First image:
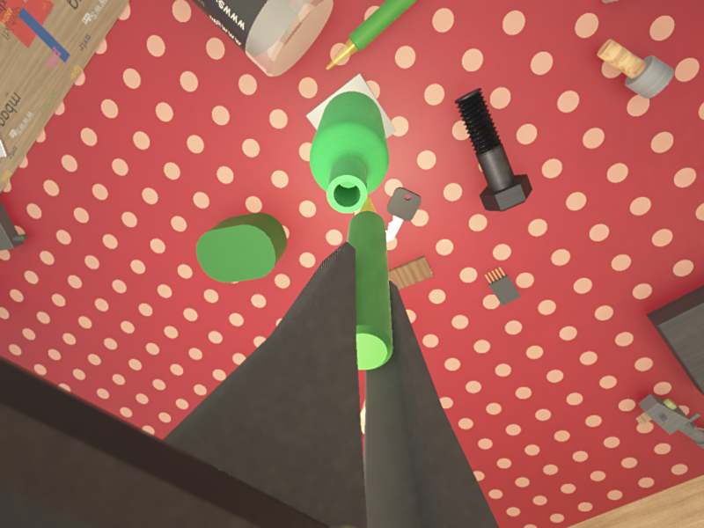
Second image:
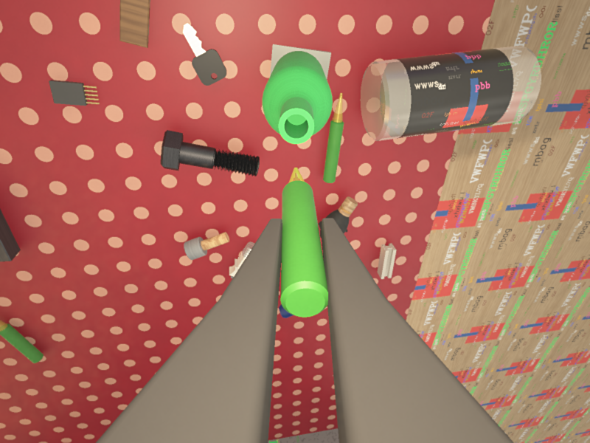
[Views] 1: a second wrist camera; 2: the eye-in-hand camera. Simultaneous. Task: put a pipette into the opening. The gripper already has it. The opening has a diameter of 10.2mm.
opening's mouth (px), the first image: [346, 194]
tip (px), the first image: [368, 199]
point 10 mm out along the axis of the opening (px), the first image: [346, 205]
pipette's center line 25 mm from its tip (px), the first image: [367, 234]
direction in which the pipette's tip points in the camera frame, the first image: [0.05, -0.51, 0.86]
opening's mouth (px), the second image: [296, 126]
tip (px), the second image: [295, 169]
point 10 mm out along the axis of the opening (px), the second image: [296, 134]
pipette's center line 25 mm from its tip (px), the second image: [298, 200]
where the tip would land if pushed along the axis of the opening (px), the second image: [296, 150]
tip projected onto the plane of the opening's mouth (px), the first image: [367, 176]

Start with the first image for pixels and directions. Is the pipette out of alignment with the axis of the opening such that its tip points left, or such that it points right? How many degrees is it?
2° right

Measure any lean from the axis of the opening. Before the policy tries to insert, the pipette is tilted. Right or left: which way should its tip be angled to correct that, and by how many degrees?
Left, 2 degrees

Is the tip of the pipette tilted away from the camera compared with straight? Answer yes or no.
yes

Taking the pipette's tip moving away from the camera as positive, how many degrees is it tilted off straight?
2°

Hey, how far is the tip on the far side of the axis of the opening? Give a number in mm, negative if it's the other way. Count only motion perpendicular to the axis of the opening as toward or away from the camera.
-7.1

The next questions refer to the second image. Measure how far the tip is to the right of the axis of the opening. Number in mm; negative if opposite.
0.4
